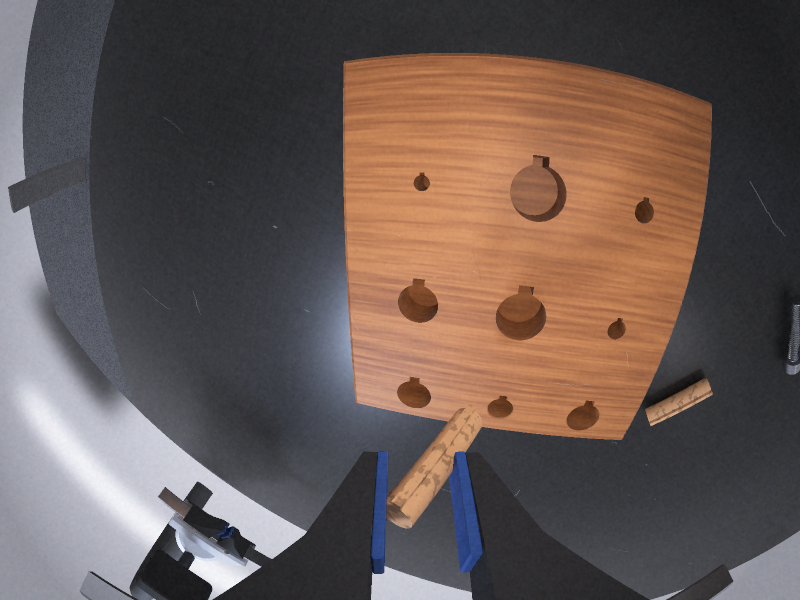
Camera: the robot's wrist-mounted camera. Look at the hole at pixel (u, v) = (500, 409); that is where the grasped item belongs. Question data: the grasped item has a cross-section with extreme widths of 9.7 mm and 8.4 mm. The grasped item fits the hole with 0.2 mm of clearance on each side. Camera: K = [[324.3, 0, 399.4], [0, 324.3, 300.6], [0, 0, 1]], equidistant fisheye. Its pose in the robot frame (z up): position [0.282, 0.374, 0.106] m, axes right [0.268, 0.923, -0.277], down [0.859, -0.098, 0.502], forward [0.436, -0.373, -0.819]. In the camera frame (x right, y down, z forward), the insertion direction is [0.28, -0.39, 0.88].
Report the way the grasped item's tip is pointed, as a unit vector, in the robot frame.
[0.19, 0.27, -0.94]
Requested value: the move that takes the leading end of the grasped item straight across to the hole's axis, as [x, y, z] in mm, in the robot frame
[13.2, 7.3, 1.4]
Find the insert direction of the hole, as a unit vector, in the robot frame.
[0.12, -0.03, -0.99]
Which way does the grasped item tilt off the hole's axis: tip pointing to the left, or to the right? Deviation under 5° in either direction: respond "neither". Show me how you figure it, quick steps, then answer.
Tip at (468, 419)
30 mm back along its center line: (408, 499)
If it were straight, that would be at (450, 513)
The difference has a component of 43.4 px to the left
At about 4.66 px/mm, that's 43.4 / 4.66 = 9.3 mm
Its back end leans asin(9.3 / 30) = 18° that way, so its tip points to the right
Answer: right
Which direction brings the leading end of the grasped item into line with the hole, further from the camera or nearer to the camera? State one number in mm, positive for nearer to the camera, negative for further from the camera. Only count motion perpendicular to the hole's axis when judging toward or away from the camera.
-12.0
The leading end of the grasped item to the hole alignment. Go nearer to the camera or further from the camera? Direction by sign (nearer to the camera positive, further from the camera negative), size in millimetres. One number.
-12.0
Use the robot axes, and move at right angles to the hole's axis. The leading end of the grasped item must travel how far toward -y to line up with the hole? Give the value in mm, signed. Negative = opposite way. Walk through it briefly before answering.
Move to the right ≈ 9.3 mm, along [0.16, 0.99, -0.01]
Move further from the camera ≈ 12.0 mm, along [0.98, -0.16, 0.12]
y: 9.3 × 0.99 + 12.0 × -0.16 = 7.3 mm
Answer: -7.3
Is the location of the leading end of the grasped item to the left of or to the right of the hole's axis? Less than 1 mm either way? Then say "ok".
left
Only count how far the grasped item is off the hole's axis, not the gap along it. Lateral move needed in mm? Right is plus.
9.3 mm
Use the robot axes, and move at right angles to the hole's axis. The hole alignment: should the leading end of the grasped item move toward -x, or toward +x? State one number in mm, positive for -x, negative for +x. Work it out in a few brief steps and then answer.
Move to the right ≈ 9.3 mm, along [0.16, 0.99, -0.01]
Move further from the camera ≈ 12.0 mm, along [0.98, -0.16, 0.12]
x: 9.3 × 0.16 + 12.0 × 0.98 = 13.2 mm
Answer: -13.2
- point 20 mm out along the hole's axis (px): (497, 453)
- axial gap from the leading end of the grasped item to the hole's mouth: 18.8 mm
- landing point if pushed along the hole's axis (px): (474, 379)
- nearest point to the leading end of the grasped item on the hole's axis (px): (497, 450)
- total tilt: 18°
